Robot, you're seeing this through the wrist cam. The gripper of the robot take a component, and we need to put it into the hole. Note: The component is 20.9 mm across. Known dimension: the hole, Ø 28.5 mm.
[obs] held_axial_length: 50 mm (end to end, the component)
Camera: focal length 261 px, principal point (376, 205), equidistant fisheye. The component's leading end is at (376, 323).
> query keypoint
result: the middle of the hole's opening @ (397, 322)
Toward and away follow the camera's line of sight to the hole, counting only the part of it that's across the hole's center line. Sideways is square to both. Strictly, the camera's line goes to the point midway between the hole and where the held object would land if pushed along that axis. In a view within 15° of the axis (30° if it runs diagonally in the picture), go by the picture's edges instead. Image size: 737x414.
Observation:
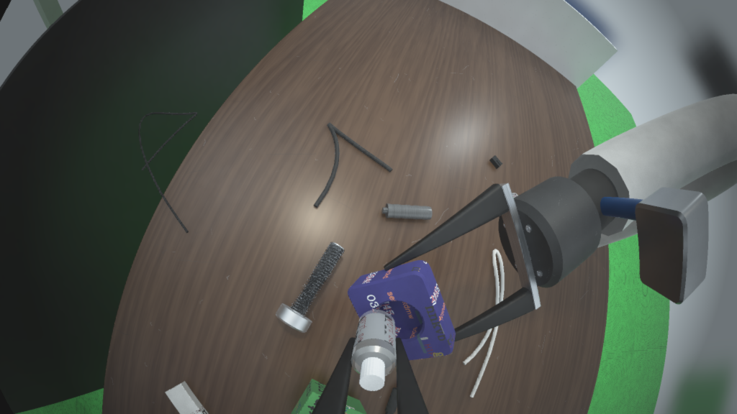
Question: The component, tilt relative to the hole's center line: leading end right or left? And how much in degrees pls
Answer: Left, 14°

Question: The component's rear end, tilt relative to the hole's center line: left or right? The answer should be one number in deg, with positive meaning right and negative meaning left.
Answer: 14

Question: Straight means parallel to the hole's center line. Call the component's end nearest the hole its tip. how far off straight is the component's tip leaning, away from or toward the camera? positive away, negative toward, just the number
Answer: +12°

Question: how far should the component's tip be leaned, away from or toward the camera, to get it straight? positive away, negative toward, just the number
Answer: -12°

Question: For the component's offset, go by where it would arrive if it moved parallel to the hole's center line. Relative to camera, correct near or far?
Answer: Near

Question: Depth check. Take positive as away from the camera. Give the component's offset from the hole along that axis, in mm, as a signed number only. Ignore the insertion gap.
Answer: +5
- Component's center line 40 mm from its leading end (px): (373, 368)
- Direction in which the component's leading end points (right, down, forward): [0.04, -0.11, 0.99]
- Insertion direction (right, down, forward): [0.34, -0.20, 0.92]
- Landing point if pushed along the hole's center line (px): (378, 319)
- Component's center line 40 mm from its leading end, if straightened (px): (347, 370)
